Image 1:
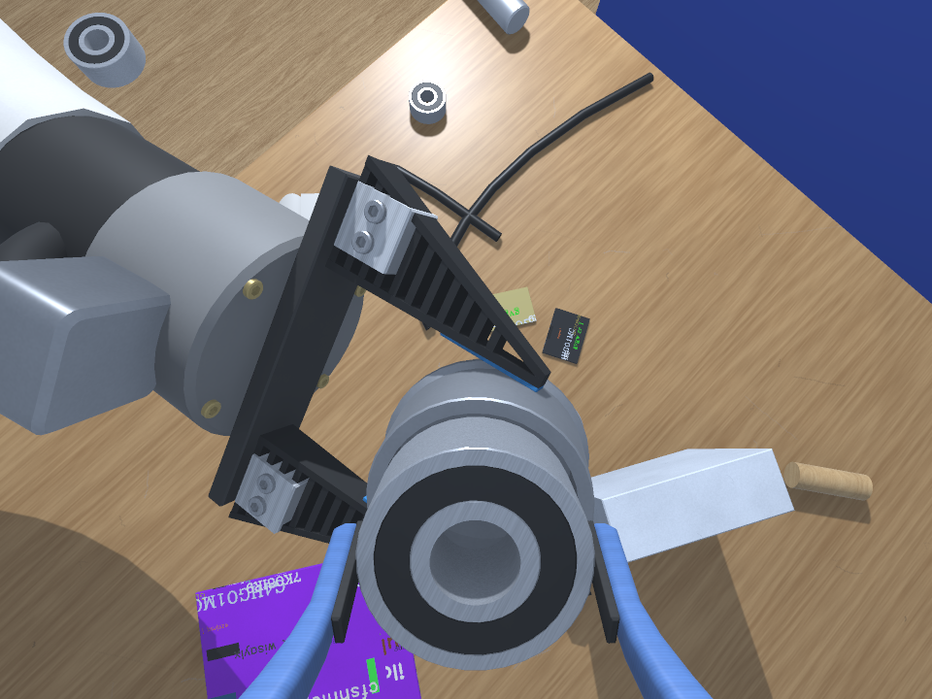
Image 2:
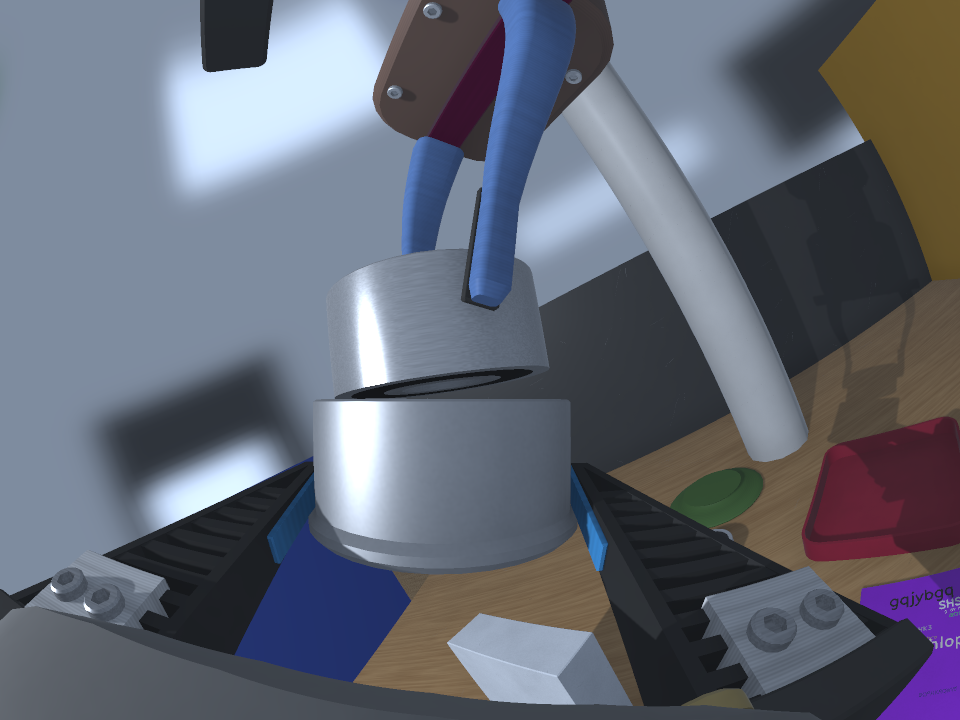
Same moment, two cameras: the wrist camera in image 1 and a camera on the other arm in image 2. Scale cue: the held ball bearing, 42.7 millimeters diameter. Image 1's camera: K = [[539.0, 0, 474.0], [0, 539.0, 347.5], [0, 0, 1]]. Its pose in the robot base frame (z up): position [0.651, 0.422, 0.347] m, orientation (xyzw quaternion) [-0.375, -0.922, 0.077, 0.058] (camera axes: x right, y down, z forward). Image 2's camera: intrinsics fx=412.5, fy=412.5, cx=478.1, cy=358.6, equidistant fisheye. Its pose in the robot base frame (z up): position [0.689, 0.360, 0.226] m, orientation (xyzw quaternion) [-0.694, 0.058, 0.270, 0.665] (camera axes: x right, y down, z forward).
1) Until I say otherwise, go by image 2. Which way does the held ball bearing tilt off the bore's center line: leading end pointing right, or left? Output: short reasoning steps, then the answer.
Leading end at (442, 386)
10 mm back along its center line: (435, 337)
If it were straight, that would be at (442, 336)
The difference has a component of 6.9 px left
At about 4.95 px/mm, that's 6.9 / 4.95 = 1.4 mm
Its back end leans asin(1.4 / 10) = 8° that way, so its leading end points right
Answer: Right

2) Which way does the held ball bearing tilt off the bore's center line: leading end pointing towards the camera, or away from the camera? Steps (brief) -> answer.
Leading end at (442, 386)
10 mm back along its center line: (435, 337)
If it were straight, that would be at (442, 336)
The difference has a component of 0.2 px away from the camera
At about 0.87 px/mm, that's 0.2 / 0.87 = 0.2 mm
Its back end leans asin(0.2 / 10) = 1° that way, so its leading end points towards the camera
Answer: Towards
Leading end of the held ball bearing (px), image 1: (475, 513)
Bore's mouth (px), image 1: (478, 505)
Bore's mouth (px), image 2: (441, 401)
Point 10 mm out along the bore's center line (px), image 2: (441, 352)
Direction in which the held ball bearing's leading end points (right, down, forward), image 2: [0.15, 0.98, -0.14]
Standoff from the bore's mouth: 3.1 mm
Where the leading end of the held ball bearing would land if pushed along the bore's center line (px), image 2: (442, 401)
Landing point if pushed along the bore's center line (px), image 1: (476, 505)

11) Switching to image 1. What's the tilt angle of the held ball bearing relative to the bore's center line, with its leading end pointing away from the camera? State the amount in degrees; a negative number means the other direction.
7

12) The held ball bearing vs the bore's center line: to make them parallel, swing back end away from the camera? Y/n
Yes
